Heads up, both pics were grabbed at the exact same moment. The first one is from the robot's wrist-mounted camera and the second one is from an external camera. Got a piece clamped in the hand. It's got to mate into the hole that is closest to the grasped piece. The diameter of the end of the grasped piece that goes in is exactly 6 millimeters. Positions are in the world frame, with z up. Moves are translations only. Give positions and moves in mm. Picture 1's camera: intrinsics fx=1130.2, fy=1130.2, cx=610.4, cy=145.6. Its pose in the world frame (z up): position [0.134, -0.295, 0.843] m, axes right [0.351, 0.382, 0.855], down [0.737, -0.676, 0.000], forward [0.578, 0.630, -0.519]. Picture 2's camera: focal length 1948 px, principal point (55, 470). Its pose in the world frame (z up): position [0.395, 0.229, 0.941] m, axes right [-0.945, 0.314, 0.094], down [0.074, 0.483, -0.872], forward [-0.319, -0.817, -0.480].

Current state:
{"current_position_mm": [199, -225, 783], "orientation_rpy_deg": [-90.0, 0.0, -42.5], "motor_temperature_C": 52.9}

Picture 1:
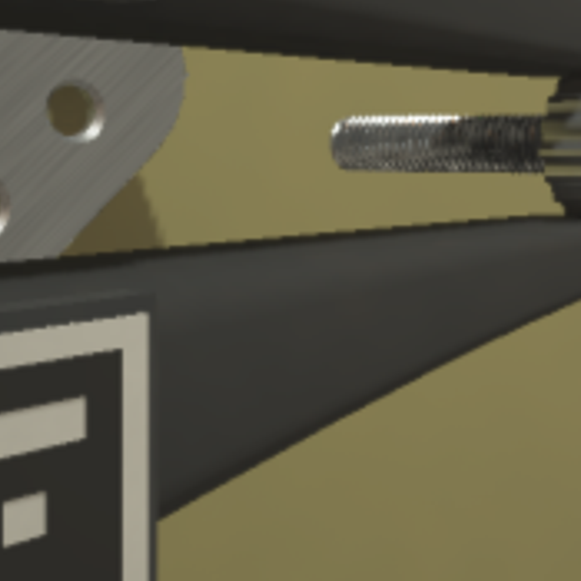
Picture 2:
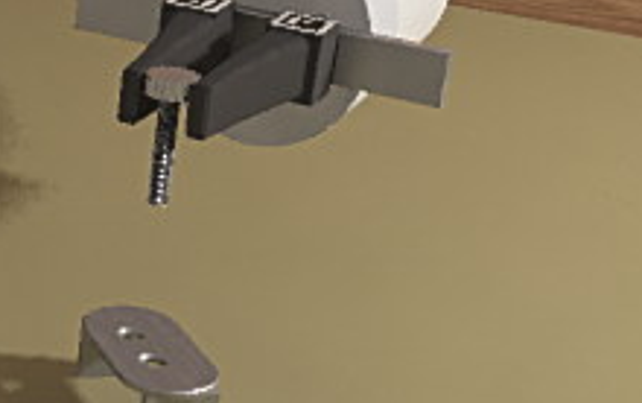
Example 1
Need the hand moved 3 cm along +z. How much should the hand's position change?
[0, 0, 30]

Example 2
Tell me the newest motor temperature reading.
52.9 C
